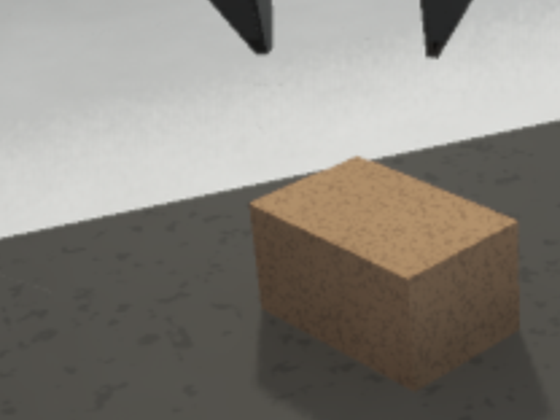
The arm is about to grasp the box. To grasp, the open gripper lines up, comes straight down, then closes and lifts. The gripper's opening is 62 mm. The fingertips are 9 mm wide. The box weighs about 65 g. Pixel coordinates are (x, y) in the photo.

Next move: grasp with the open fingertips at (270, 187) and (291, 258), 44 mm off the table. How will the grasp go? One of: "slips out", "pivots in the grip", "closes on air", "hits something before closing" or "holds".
slips out
